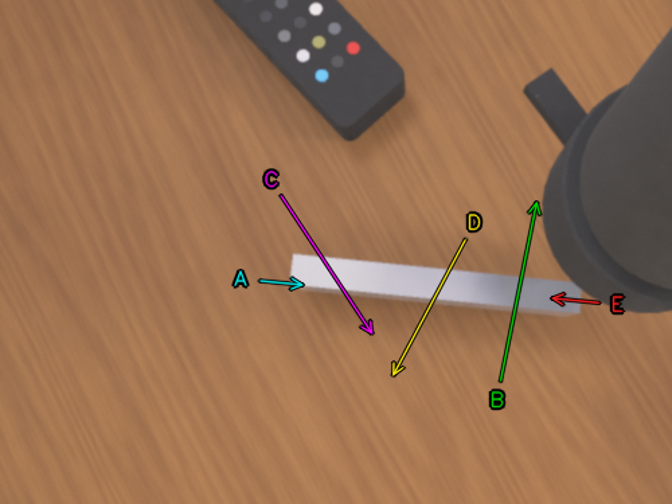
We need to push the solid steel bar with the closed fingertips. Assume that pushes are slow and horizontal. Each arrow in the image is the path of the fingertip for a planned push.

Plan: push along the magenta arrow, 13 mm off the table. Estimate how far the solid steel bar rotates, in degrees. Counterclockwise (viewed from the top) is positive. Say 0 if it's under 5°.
34
